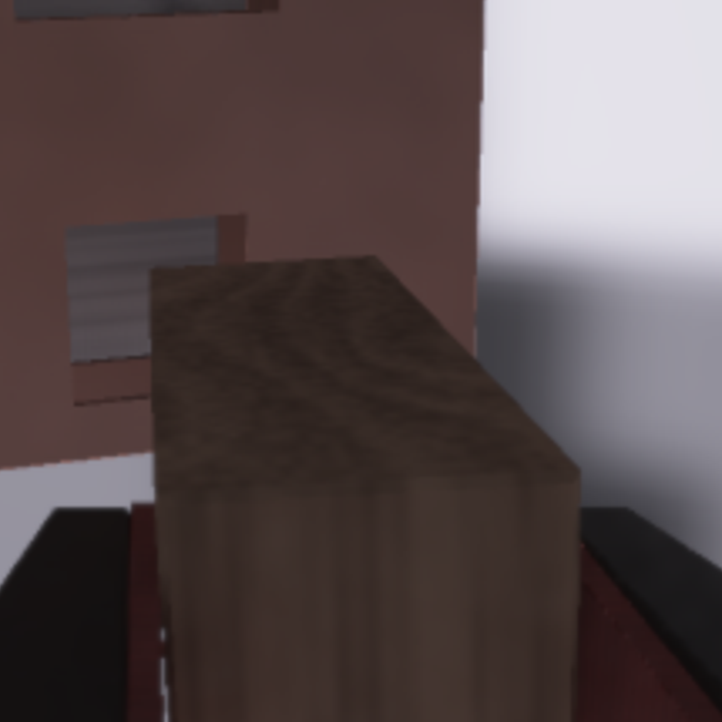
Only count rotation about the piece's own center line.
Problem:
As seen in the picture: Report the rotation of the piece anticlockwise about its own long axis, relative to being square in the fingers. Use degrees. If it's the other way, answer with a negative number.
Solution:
3

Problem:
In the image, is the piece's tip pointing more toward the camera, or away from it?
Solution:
Away
